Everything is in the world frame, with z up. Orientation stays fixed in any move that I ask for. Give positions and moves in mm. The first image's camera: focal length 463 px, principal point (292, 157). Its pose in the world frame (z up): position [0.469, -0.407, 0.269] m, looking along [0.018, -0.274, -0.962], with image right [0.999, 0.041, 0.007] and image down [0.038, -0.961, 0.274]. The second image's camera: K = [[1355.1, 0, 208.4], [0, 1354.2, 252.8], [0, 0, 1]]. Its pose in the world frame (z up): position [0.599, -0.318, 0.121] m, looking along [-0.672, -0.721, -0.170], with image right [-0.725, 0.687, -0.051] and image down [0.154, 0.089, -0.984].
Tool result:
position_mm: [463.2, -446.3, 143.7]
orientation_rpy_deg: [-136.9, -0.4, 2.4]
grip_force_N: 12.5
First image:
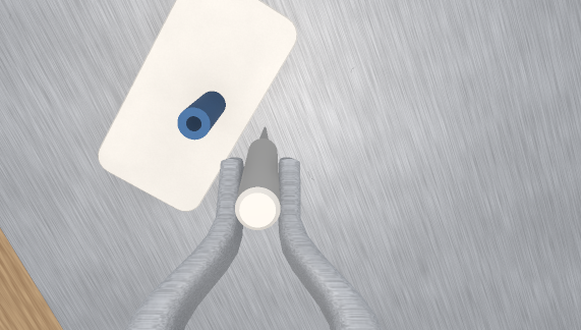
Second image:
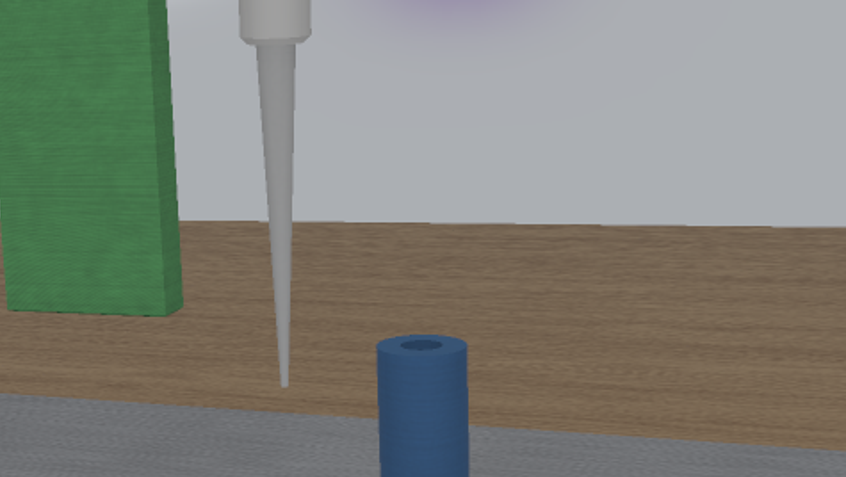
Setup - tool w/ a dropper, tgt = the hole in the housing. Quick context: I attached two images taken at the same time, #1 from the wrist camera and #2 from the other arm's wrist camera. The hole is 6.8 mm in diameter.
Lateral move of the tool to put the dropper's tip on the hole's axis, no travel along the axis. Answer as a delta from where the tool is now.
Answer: [-31.4, 0.7, 0.0]

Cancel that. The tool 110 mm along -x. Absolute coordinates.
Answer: [353.2, -446.3, 143.7]

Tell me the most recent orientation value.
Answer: [-136.9, -0.4, 2.4]
